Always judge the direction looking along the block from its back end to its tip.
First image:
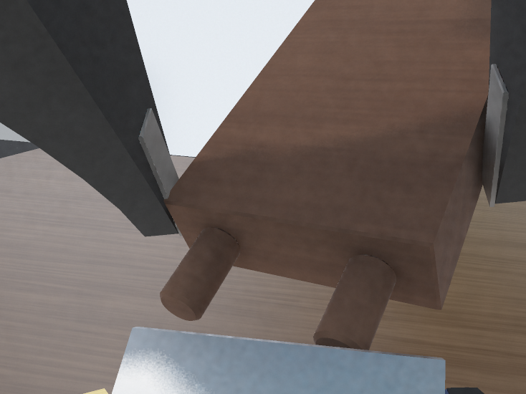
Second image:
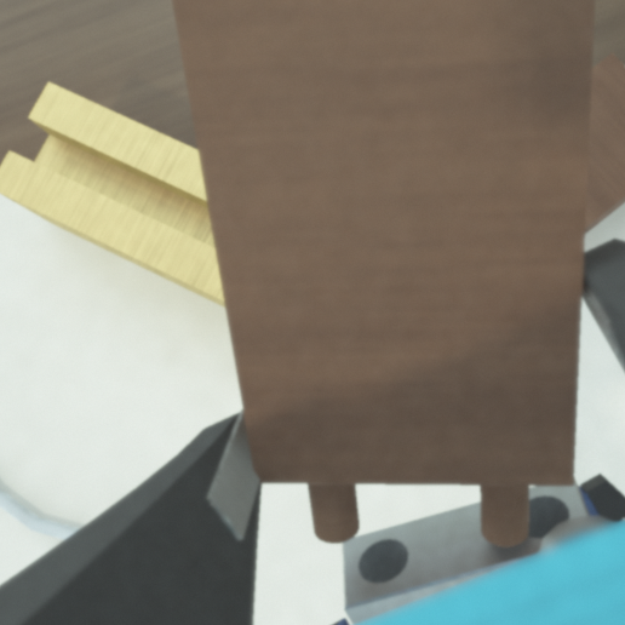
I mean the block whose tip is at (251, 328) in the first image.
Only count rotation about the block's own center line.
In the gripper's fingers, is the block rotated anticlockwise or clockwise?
Clockwise
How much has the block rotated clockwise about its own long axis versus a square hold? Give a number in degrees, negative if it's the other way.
6
